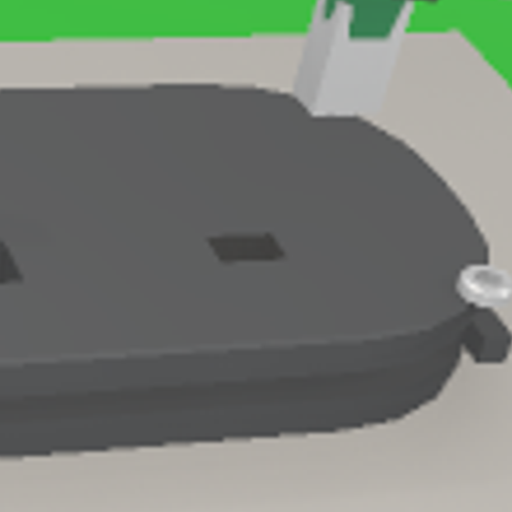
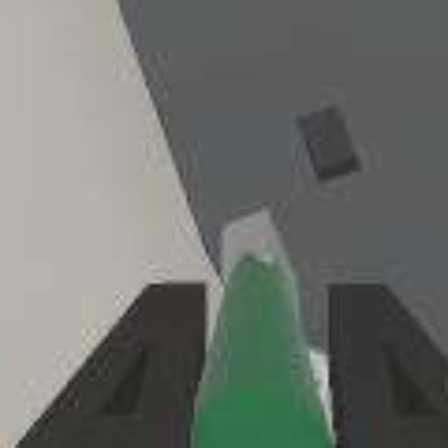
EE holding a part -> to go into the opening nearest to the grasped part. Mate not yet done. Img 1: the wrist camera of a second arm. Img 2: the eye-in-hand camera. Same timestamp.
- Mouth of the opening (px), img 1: [246, 247]
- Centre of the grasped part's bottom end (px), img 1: [334, 103]
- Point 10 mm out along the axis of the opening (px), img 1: [271, 150]
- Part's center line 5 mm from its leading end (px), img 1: [351, 47]
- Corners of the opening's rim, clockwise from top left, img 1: [205, 237], [271, 233], [288, 258], [221, 262]
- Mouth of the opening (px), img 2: [328, 144]
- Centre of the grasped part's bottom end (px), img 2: [259, 251]
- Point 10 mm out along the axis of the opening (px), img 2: [334, 179]
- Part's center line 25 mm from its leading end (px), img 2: [265, 415]
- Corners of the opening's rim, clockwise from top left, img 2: [296, 118], [338, 103], [361, 169], [319, 184]
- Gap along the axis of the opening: 18.5 mm
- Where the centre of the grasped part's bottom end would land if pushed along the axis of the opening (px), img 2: [260, 175]
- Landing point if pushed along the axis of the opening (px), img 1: [282, 291]
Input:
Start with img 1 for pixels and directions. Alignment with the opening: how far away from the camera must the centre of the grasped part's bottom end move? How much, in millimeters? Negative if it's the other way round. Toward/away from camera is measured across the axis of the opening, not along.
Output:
5.9
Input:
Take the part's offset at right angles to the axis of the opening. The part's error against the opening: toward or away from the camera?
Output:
Toward
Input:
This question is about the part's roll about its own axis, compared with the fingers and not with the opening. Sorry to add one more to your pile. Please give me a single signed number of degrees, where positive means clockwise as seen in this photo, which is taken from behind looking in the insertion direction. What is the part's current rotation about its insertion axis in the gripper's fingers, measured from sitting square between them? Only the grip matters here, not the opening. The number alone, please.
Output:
-22
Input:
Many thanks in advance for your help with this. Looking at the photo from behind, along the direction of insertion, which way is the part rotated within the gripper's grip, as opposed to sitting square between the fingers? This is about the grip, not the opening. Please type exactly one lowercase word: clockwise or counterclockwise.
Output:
counterclockwise
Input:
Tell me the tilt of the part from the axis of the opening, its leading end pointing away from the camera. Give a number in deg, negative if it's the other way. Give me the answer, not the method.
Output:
-1
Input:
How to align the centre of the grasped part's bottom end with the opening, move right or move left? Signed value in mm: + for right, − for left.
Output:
-4.2
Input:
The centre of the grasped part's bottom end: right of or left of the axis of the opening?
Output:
Right
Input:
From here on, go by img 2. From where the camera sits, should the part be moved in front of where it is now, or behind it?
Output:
in front
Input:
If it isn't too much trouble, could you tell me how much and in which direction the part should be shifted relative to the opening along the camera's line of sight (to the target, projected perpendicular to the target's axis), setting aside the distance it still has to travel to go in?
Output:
2.5 mm toward the camera
